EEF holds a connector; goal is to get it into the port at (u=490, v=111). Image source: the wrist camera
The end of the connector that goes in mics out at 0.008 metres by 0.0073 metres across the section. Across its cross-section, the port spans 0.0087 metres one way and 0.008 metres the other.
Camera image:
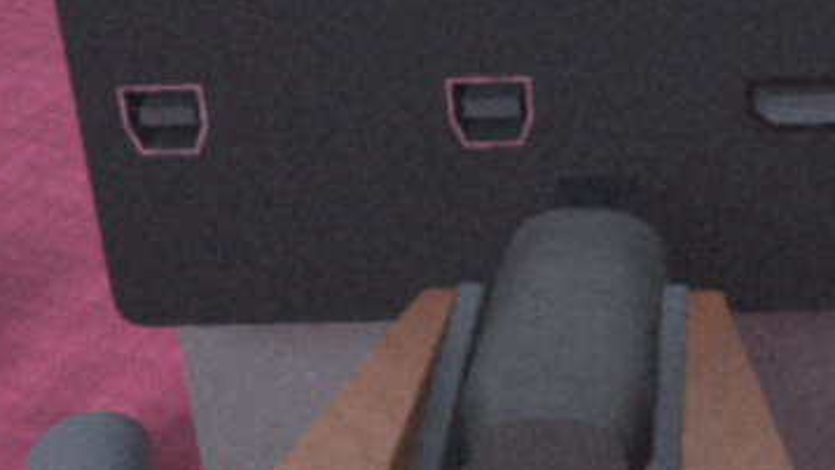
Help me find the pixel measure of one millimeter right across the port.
8.8

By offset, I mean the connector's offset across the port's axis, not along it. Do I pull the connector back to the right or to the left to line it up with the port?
left

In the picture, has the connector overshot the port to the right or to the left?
It has overshot to the right.

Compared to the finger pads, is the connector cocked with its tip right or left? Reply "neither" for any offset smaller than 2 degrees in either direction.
neither

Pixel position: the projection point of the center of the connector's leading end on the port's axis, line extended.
(458, 220)

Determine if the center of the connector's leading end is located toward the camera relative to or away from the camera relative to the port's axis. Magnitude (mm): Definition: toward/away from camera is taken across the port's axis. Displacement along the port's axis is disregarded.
Toward, 4 mm

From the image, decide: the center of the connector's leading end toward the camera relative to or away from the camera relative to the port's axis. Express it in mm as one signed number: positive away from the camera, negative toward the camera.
-4

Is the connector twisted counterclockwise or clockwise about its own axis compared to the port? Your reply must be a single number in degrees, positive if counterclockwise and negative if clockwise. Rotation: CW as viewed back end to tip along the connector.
-2

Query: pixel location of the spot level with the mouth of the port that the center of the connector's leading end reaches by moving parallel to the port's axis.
(614, 102)

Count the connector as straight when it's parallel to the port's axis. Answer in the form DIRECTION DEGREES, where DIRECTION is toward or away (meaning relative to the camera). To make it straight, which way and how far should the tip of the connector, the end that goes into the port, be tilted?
toward 7

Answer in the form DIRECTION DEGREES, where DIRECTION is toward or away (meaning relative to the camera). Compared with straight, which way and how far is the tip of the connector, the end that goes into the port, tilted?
away 7

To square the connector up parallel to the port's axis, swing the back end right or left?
Right

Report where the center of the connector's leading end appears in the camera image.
(599, 209)
